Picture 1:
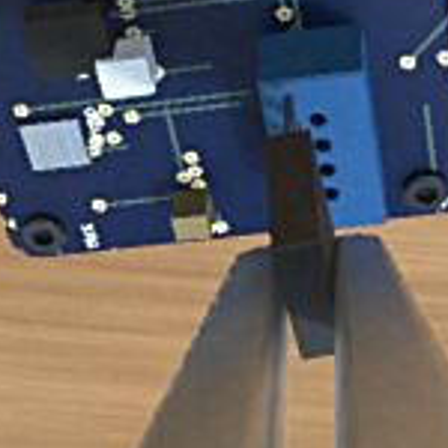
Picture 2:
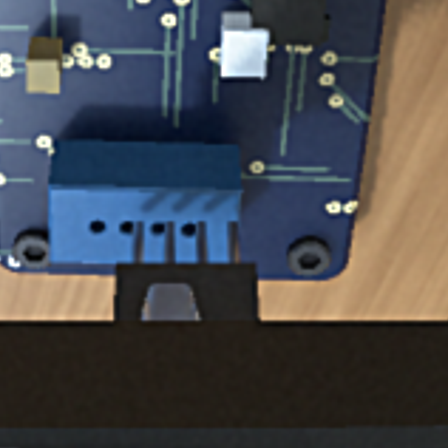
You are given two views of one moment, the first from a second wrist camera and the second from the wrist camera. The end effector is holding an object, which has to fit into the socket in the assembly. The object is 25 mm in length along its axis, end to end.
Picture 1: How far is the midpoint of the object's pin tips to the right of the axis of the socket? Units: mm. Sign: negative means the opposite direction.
-2.8

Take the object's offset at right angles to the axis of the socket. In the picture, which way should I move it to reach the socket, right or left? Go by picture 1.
right

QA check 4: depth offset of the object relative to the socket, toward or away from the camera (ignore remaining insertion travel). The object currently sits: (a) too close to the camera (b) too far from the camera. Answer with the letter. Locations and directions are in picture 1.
a

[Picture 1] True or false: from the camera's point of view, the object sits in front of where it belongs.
True

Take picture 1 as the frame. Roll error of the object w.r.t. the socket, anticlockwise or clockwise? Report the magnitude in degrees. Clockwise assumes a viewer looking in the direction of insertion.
2.0° anticlockwise

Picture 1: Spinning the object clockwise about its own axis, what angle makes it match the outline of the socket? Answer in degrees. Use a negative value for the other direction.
+2.0
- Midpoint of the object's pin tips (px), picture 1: (298, 138)
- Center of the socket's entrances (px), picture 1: (324, 158)
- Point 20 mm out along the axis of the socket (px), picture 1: (325, 286)
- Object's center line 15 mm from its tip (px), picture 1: (304, 231)
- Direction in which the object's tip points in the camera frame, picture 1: [-0.05, -0.62, 0.79]
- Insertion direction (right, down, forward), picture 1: [0.00, -0.62, 0.78]
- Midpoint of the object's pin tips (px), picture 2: (185, 225)
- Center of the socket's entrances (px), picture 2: (143, 229)
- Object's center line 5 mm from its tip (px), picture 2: (185, 255)
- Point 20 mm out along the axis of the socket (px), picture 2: (140, 349)
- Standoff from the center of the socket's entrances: 1.9 mm
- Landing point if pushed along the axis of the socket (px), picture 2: (185, 215)
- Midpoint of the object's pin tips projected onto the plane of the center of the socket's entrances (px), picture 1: (298, 127)

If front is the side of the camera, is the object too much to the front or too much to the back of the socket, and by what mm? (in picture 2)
Too much to the front, 2.0 mm.
